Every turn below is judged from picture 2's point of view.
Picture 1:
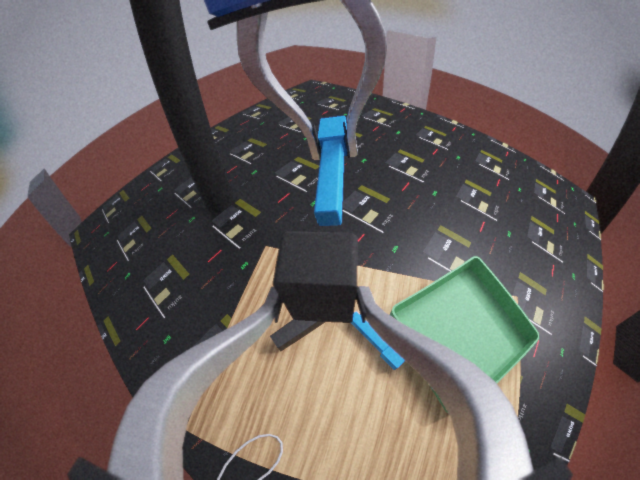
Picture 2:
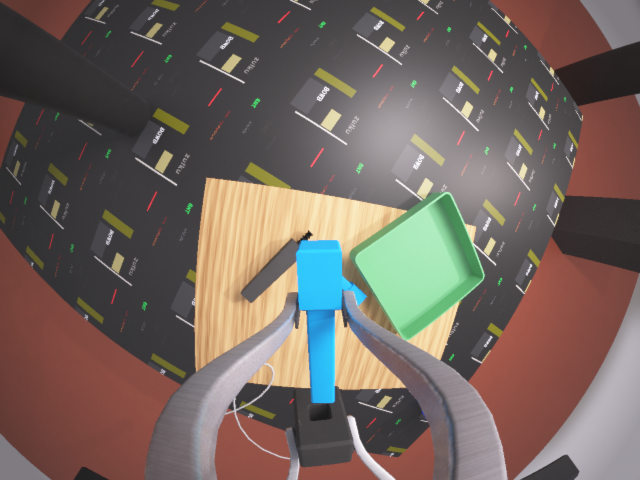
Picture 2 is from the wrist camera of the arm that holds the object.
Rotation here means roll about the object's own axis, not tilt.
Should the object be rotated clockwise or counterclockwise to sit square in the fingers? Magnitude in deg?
counterclockwise, 1°
